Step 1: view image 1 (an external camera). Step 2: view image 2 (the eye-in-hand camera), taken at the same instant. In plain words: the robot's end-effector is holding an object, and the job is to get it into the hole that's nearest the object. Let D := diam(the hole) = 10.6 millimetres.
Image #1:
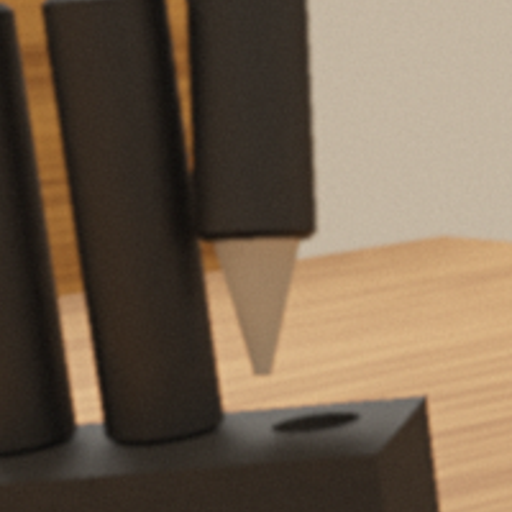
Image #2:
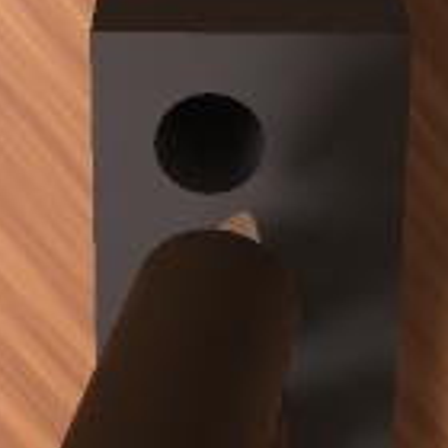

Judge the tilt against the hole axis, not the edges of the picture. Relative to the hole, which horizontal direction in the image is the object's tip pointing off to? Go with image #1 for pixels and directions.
Left

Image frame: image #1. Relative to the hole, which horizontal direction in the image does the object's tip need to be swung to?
Right

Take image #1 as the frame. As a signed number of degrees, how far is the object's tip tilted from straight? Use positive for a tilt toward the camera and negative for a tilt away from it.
+8°

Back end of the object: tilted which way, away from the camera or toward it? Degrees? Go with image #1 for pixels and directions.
Away from the camera, 8°

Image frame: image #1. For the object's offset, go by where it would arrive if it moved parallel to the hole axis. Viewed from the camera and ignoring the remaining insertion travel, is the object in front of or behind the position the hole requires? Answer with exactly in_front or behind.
in_front

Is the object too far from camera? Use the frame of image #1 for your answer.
No

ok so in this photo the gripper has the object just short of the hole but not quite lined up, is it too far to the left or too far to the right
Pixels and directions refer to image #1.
too far to the left

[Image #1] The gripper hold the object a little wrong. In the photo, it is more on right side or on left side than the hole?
Left side
